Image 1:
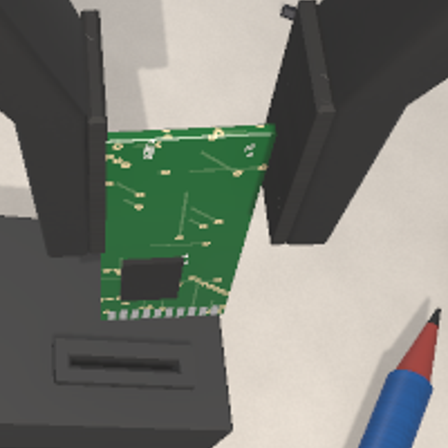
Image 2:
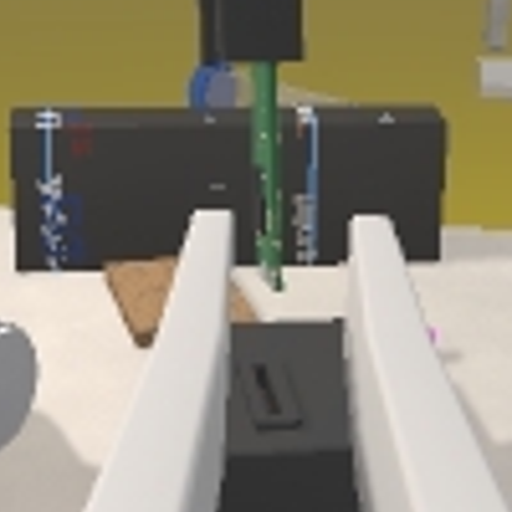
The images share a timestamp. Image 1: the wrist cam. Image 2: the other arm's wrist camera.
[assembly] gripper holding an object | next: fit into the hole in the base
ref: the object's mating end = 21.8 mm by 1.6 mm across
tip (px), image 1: (161,313)
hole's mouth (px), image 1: (126,362)
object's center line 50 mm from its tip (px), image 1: (185,156)
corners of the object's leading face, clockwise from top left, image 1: (100,312), (222,306), (223,315), (100,321)
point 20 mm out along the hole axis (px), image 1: (157,321)
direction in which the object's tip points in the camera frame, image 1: [0.02, 0.39, 0.92]
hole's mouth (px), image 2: (267,388)
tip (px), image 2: (270,284)
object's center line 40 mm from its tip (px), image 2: (263,79)
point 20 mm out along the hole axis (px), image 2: (269,298)
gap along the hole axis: 23 mm
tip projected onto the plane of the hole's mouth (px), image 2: (267,387)
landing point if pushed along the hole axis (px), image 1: (125,362)
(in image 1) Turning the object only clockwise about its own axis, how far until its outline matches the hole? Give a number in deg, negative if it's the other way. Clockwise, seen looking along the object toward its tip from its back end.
0.0
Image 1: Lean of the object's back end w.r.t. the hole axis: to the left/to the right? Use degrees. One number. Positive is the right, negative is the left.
-14.8
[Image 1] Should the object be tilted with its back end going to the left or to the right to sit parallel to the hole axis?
right
